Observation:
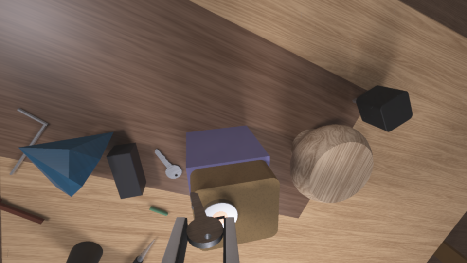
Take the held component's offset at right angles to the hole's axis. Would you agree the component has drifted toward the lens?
Yes

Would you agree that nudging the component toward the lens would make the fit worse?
Yes

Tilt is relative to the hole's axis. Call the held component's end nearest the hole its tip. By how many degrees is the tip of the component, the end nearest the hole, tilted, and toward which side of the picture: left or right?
10° to the left

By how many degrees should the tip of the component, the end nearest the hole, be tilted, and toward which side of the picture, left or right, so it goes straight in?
10° to the right

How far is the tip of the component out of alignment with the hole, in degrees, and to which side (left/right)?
10 degrees, left

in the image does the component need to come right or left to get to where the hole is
right

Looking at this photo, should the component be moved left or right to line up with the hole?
It should be moved right.

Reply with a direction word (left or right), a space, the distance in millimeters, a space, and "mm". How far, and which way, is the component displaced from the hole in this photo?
left 19.8 mm

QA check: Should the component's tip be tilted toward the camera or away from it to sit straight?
The tip should be tilted 3° toward the camera.

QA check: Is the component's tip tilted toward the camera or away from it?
The tip is tilted 3° away from the camera.
